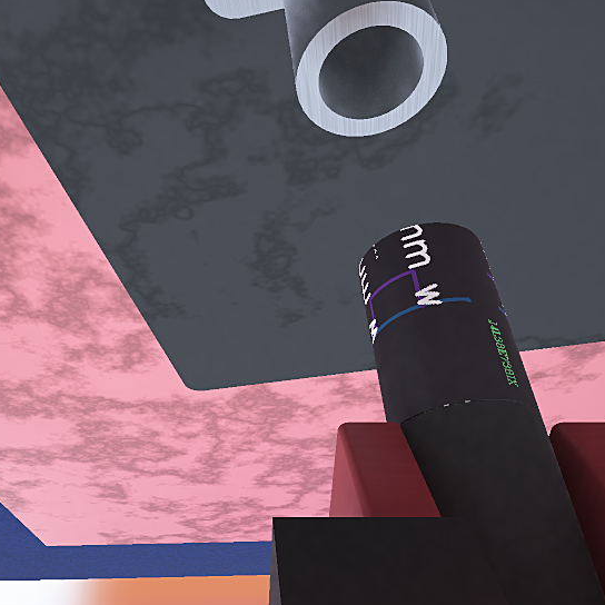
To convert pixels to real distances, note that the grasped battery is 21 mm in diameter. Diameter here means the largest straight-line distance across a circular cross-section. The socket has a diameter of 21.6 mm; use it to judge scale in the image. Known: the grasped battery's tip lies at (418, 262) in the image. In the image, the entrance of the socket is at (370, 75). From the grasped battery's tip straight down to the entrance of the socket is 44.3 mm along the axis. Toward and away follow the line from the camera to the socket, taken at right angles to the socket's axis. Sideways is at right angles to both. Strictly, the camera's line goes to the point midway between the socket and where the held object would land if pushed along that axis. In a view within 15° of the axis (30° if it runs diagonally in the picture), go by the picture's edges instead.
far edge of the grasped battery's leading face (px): (426, 294)
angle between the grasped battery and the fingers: 31 degrees
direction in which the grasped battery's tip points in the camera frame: [-0.02, -0.83, 0.55]
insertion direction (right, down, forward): [-0.02, -0.83, 0.55]
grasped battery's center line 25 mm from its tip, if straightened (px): (452, 389)
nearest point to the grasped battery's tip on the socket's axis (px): (412, 234)
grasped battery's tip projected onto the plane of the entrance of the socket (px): (376, 105)

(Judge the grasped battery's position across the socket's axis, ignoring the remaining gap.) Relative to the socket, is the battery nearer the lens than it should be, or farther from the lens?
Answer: Farther

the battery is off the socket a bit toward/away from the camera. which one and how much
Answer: away, 7.8 mm
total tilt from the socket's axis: 0 degrees
